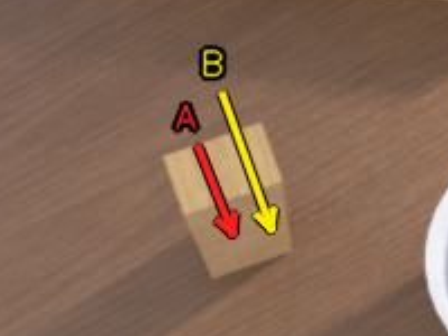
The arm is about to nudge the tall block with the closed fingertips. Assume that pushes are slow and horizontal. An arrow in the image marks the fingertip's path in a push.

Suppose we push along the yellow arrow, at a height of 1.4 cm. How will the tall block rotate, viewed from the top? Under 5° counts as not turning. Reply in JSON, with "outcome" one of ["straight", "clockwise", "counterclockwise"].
{"outcome": "clockwise"}
